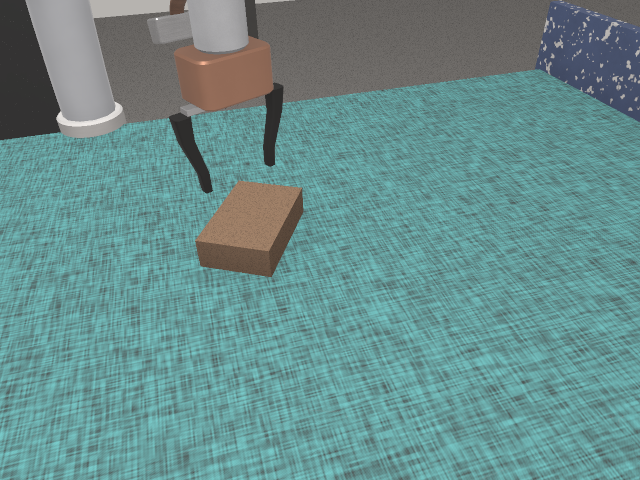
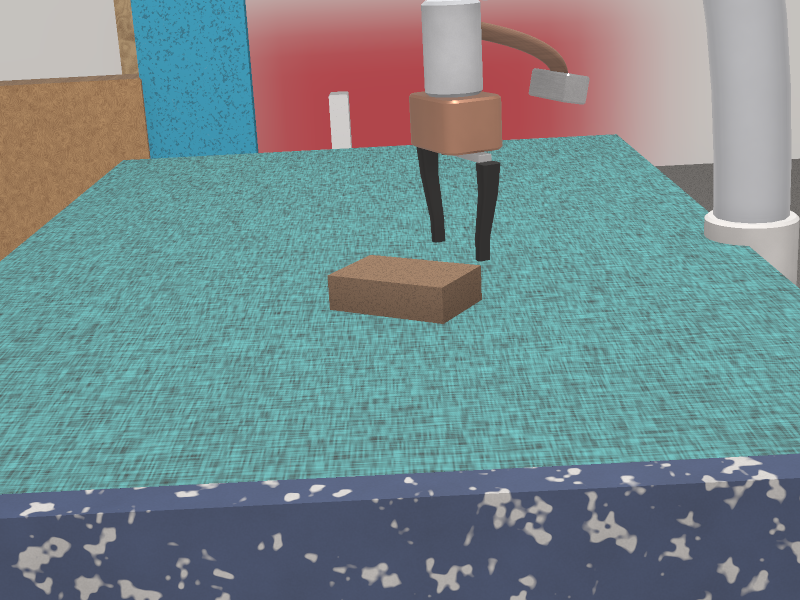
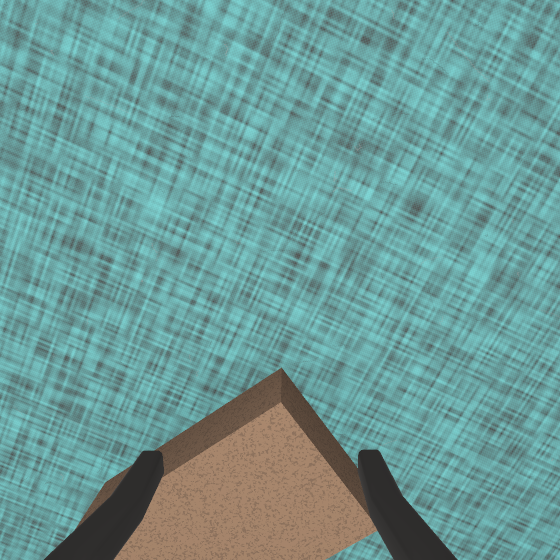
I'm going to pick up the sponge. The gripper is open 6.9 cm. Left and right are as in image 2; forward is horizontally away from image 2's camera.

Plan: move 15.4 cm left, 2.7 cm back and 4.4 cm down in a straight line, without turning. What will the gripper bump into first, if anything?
The sponge
